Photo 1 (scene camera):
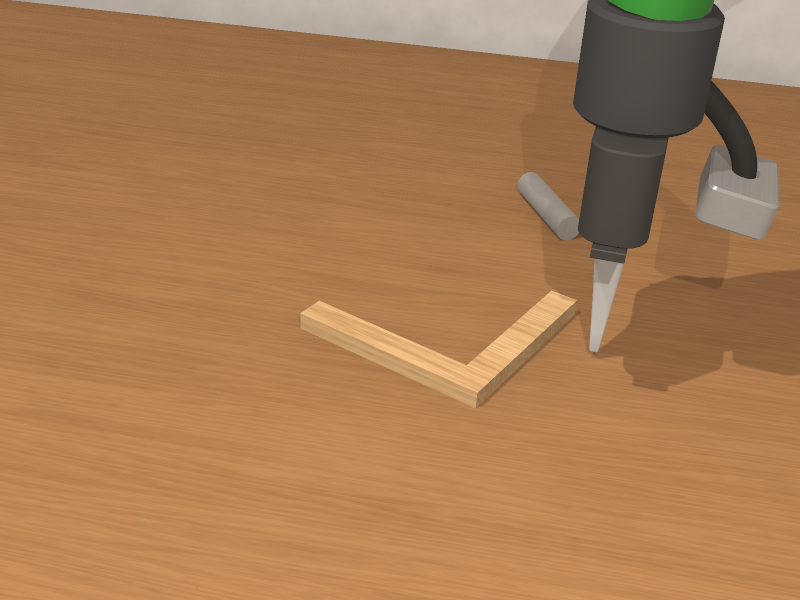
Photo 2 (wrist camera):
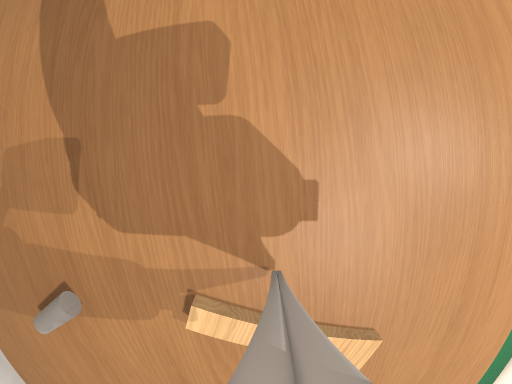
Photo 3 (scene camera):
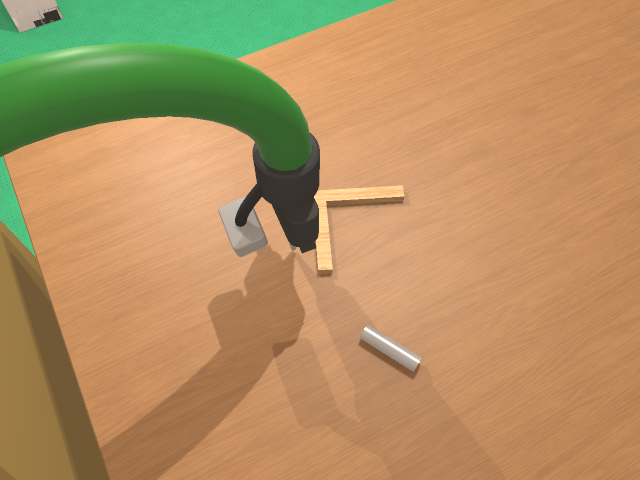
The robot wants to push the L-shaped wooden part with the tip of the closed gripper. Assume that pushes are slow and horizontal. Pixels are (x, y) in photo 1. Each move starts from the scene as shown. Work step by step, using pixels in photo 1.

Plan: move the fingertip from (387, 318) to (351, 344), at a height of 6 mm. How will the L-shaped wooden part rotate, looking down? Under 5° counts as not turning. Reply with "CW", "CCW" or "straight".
Center of mass: (452, 345)
Looking along the push, its line passes 51 mm right of the center of mass.
Pushing on the right turns it counterclockwise.
Answer: CCW

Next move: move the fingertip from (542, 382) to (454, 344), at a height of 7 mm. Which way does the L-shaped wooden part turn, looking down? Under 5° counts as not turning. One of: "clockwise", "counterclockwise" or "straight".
Center of mass: (452, 345)
The line of the push goes through the center of mass.
That leaves almost no lever to turn it.
Answer: straight

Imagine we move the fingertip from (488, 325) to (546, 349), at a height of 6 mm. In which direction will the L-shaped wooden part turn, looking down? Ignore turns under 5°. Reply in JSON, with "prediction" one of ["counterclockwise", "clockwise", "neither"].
Center of mass: (452, 345)
Looking along the push, its line passes 35 mm left of the center of mass.
Pushing on the left turns it clockwise.
Answer: {"prediction": "clockwise"}

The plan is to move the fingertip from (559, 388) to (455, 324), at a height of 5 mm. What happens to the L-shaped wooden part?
Center of mass: (452, 345)
Looking along the push, its line passes 20 mm right of the center of mass.
Pushing on the right turns it counterclockwise.
Answer: It slides, and turns counterclockwise by about 25° (seen from above).

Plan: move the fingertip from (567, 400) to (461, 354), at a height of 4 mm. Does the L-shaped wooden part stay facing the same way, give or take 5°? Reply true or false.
Center of mass: (452, 345)
Looking along the push, its line passes 2 mm left of the center of mass.
That leaves almost no lever to turn it.
Answer: true

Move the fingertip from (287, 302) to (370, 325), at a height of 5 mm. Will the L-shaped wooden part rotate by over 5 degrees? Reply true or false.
Center of mass: (452, 345)
Looking along the push, its line passes 2 mm right of the center of mass.
That leaves almost no lever to turn it.
Answer: false
